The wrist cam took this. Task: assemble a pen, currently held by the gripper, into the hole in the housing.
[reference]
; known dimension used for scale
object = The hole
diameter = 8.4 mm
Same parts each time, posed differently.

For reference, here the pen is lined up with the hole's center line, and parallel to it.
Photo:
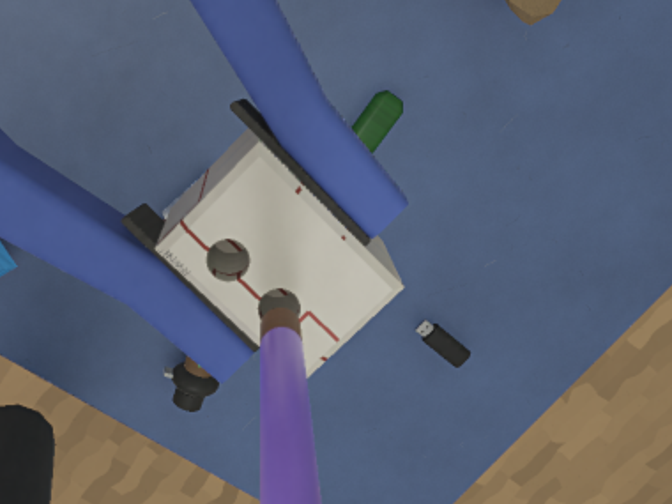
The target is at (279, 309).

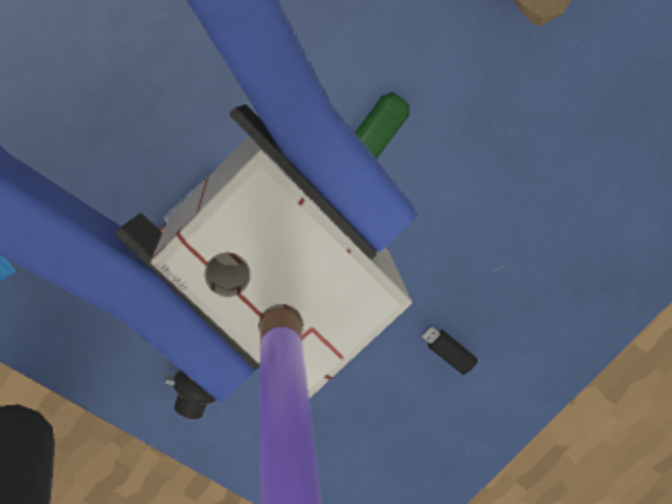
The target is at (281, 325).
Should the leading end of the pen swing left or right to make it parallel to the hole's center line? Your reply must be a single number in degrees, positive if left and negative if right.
0
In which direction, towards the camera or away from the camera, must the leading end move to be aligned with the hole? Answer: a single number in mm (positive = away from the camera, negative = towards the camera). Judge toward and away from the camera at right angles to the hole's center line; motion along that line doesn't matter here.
+0.1
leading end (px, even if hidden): (280, 325)

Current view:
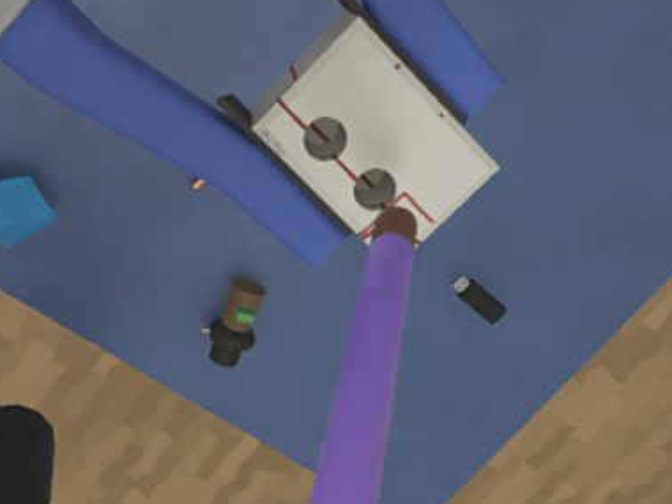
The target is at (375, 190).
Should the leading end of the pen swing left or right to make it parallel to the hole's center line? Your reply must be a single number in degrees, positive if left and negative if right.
+11
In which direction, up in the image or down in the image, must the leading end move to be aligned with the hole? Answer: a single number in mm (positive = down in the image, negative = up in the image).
-1.9
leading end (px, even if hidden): (396, 224)

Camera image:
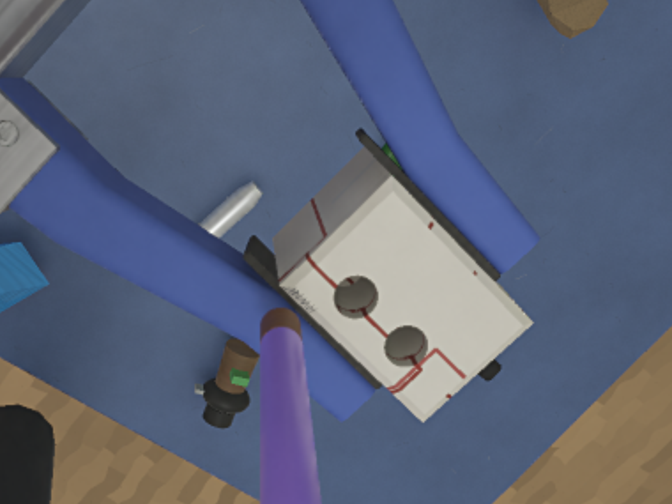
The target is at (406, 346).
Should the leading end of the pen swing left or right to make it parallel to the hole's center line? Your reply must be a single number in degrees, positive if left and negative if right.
+1
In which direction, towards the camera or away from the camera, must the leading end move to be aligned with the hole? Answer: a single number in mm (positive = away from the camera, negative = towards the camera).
+12.0
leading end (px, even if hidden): (280, 325)
